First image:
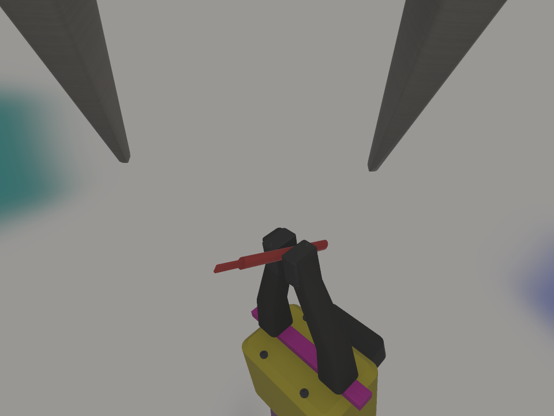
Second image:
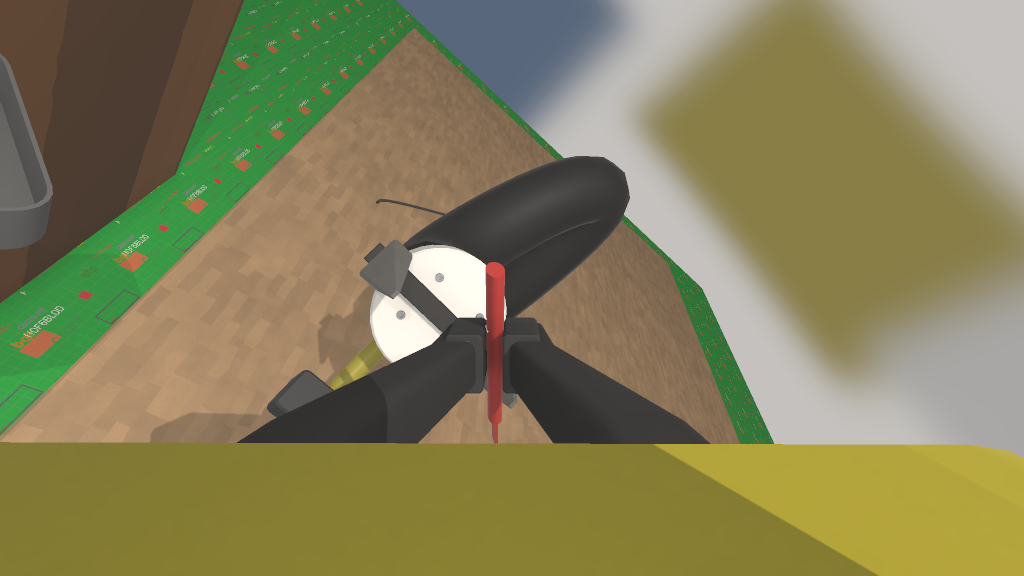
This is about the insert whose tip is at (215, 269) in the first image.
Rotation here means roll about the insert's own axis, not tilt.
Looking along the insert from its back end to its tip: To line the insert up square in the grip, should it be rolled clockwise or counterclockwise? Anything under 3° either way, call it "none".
clockwise
